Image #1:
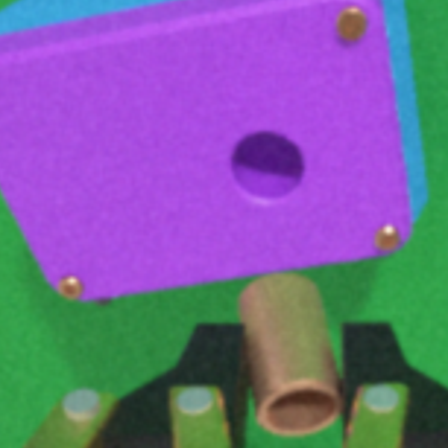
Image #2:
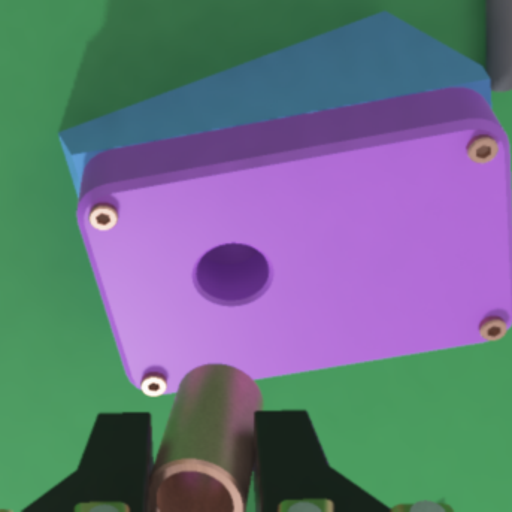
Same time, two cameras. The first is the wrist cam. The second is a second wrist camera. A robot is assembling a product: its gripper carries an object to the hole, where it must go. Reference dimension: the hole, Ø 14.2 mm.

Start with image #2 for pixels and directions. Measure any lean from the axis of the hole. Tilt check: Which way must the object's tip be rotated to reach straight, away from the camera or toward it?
The tip must be rotated 11° toward the camera.

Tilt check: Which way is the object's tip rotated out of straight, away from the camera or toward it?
The tip is rotated 11° away from the camera.

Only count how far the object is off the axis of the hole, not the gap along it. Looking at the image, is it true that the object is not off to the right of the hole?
Yes

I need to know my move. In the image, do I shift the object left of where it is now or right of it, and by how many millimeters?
Right of it, 3.9 mm

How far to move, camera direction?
5.5 mm away from the camera.

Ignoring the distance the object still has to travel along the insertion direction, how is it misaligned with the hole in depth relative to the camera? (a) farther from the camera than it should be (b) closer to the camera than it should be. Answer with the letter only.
b

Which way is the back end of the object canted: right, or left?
It's canted left.

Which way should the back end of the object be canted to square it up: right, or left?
It should be canted right.
